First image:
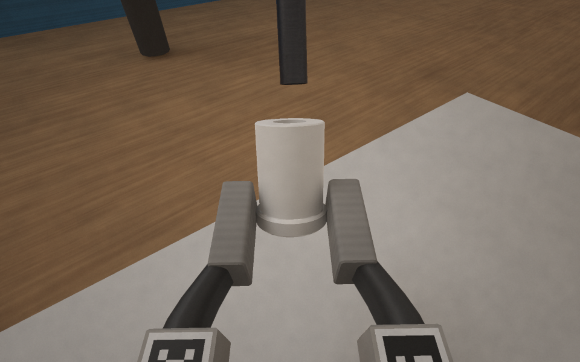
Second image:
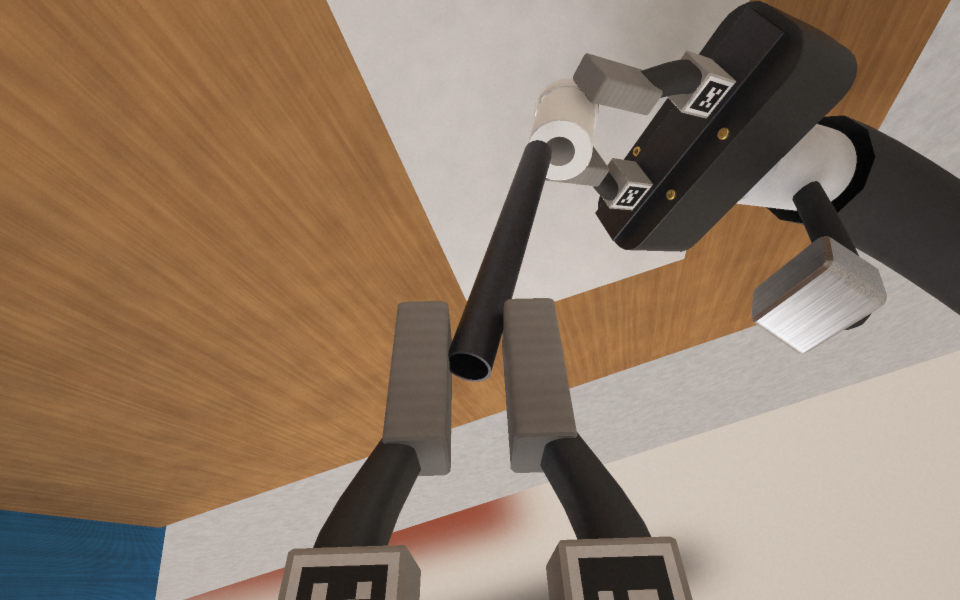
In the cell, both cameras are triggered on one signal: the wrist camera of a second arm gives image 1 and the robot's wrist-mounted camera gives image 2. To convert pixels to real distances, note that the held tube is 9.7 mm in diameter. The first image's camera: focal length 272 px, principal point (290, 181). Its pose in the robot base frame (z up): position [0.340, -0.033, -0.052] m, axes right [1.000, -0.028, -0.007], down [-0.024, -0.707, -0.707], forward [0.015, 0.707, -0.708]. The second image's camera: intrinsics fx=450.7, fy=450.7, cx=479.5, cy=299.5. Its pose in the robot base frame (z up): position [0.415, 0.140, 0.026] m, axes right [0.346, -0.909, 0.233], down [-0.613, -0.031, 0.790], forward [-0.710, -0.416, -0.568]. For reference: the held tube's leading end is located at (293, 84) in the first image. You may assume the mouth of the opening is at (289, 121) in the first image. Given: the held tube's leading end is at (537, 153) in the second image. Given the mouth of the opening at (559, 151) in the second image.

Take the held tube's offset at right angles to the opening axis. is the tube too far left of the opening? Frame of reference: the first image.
no
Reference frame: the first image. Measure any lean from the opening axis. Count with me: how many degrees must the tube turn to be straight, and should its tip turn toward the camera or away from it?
2 degrees, away from the camera.
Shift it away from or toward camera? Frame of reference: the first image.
Toward
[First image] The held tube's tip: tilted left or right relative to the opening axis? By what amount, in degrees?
1° right
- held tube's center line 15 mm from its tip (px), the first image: (292, 37)
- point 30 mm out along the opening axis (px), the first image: (287, 21)
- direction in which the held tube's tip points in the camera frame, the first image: [0.04, 0.96, 0.28]
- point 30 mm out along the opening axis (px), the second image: (551, 195)
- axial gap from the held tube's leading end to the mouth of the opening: 12.2 mm
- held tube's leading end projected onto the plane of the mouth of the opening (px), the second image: (541, 138)
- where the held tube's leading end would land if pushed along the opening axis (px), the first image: (294, 119)
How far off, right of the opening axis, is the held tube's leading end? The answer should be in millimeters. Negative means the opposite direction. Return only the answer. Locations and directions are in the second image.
-7.1
